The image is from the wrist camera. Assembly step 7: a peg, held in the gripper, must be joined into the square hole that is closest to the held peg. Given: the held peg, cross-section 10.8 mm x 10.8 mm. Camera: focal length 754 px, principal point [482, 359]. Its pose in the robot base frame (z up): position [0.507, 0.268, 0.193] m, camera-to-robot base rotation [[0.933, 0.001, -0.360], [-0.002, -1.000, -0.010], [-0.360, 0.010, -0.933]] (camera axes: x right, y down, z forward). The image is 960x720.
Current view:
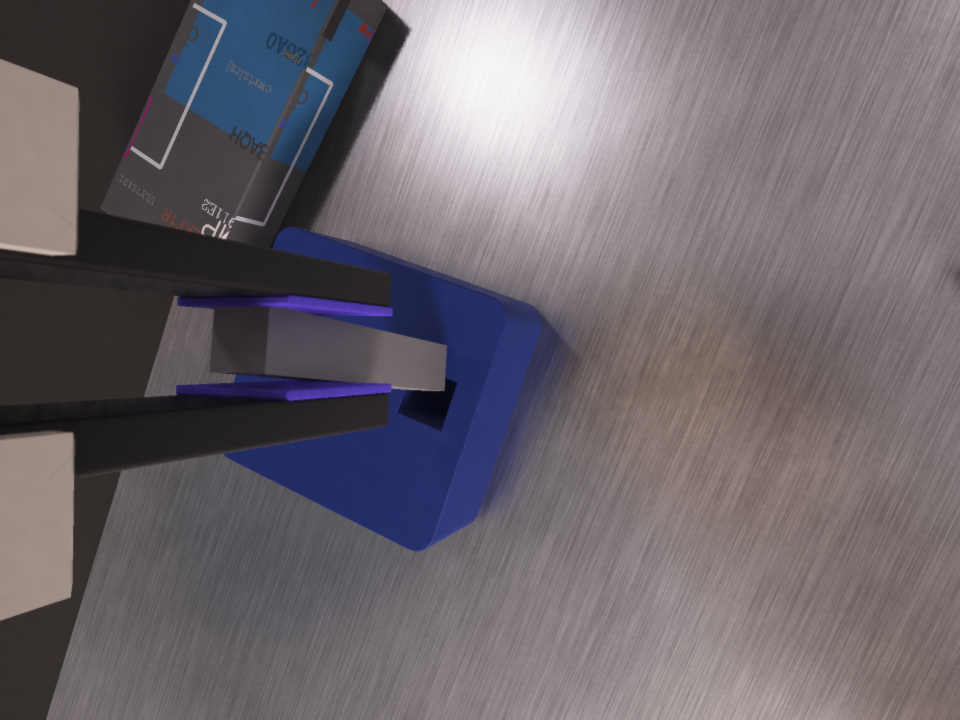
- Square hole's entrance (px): [426, 397]
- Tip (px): [425, 367]
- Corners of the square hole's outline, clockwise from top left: [412, 364], [457, 382], [440, 430], [397, 412]
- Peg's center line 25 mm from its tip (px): [371, 359]
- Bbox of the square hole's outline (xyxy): [397, 364, 457, 430]
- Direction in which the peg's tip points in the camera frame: [0.37, 0.08, 0.92]

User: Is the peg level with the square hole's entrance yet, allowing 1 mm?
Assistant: Yes
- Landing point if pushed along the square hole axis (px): [426, 367]

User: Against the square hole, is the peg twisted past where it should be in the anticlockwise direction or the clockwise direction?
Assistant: anticlockwise

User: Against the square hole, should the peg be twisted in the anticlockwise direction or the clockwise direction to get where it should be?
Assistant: clockwise

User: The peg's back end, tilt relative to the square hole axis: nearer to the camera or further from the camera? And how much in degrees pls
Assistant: 0.3° further

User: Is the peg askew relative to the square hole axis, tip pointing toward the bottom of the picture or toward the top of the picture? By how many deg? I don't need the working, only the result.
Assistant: 5.2° down

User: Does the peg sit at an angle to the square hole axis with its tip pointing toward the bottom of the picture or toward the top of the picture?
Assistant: Down

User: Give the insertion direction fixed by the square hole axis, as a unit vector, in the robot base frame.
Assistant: [0.00, 0.00, -1.00]

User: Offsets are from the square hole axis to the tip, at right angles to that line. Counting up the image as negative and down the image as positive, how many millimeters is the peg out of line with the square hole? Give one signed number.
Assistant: -7 mm

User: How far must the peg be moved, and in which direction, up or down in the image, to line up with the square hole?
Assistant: 7 mm down

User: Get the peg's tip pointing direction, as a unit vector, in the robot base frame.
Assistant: [0.01, -0.09, -1.00]

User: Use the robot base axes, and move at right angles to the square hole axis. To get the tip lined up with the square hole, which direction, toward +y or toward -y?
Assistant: -y
